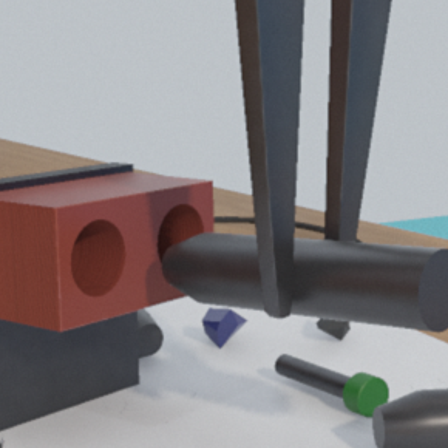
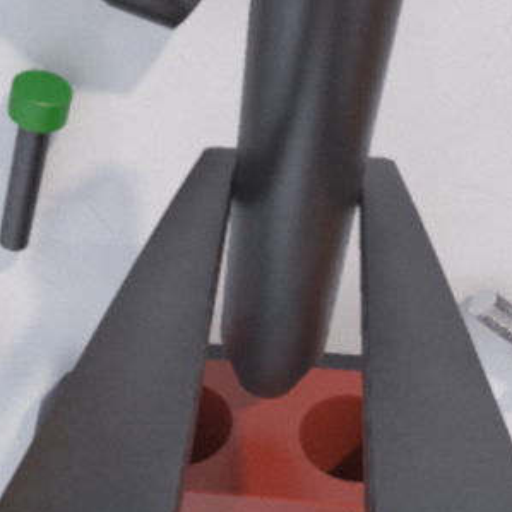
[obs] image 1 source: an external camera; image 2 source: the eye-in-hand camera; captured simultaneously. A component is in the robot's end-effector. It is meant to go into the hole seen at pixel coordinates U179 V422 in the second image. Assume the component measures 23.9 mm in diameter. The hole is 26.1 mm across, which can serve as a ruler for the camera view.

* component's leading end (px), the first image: (176, 265)
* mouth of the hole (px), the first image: (181, 240)
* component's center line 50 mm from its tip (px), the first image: (290, 276)
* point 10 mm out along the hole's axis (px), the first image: (202, 243)
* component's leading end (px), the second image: (267, 374)
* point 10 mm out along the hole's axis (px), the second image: (178, 395)
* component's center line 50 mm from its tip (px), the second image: (291, 216)
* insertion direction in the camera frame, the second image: [-0.01, 0.75, 0.66]
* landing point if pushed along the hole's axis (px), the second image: (264, 416)
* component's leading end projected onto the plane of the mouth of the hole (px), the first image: (142, 260)

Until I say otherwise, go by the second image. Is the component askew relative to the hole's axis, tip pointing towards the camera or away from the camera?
away

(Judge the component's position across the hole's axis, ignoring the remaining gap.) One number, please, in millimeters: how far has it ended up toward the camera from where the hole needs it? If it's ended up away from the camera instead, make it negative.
-1.9 mm

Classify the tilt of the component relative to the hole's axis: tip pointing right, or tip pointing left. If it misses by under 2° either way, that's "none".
left

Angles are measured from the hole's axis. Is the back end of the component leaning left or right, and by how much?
Right, 3°

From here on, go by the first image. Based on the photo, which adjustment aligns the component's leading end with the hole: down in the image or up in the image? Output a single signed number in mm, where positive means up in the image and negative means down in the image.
+8.9

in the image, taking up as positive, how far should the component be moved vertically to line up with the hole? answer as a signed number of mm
+8.9 mm
